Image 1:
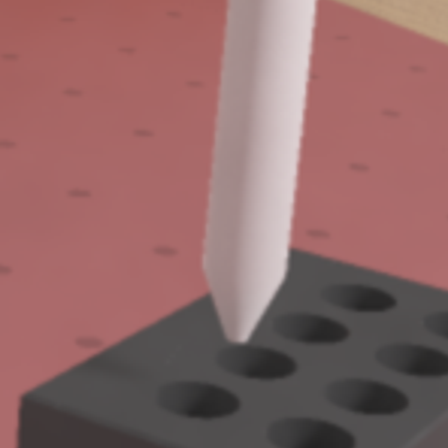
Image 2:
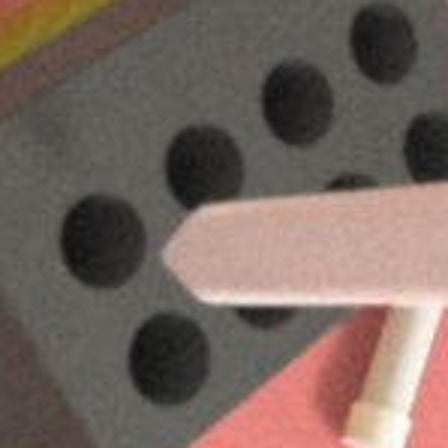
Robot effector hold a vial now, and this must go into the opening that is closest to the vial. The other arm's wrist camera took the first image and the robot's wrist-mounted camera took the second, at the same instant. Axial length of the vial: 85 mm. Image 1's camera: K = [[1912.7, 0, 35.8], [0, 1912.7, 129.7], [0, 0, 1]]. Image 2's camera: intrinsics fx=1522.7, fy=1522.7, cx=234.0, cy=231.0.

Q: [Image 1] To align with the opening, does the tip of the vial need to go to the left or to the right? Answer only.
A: left

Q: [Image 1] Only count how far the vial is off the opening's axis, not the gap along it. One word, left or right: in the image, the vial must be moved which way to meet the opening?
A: left

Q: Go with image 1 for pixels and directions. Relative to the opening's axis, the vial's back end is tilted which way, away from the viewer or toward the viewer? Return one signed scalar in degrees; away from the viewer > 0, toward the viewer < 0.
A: 0

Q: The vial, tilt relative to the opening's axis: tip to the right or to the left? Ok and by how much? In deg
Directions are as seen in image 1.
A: 0°

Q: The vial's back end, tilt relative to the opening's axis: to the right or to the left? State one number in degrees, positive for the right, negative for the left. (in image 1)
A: 0

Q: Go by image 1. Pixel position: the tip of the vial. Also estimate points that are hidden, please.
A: [236, 338]

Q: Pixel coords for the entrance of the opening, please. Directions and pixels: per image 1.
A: [196, 399]

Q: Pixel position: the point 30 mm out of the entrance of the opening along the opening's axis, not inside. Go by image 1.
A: [216, 198]

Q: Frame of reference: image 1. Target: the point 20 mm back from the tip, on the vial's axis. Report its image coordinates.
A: [250, 203]

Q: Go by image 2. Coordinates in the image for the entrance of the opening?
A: [103, 240]

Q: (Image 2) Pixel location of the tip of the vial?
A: [172, 255]

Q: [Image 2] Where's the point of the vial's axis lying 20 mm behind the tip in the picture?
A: [265, 251]

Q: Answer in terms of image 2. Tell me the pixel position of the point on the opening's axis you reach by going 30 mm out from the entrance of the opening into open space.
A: [234, 232]

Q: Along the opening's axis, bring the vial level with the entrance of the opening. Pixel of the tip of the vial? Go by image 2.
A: [133, 257]

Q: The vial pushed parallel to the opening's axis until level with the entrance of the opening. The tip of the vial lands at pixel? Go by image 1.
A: [229, 402]
